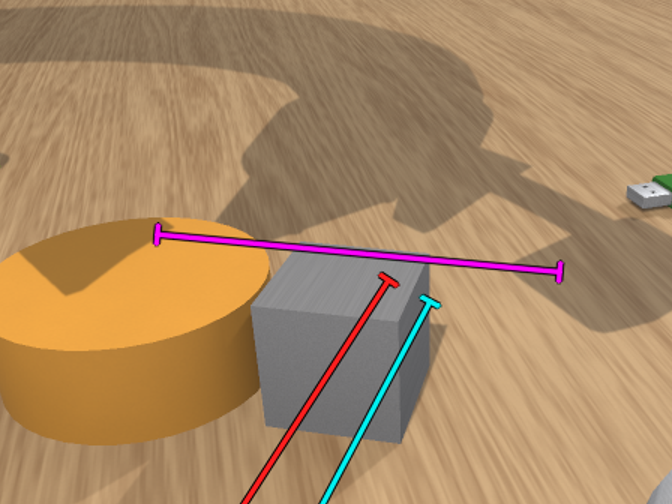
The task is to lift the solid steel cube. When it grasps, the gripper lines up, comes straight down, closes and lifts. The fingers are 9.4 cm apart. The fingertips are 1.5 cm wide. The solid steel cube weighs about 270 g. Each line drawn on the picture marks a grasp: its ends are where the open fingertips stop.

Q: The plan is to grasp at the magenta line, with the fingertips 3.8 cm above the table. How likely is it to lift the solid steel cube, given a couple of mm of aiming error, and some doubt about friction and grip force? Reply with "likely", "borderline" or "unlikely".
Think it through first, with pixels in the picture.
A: Open fingertips: [157, 234] and [559, 272]
Way in: clear.
Between the pads: nothing. They close 0.5 cm short of it.
Answer: unlikely
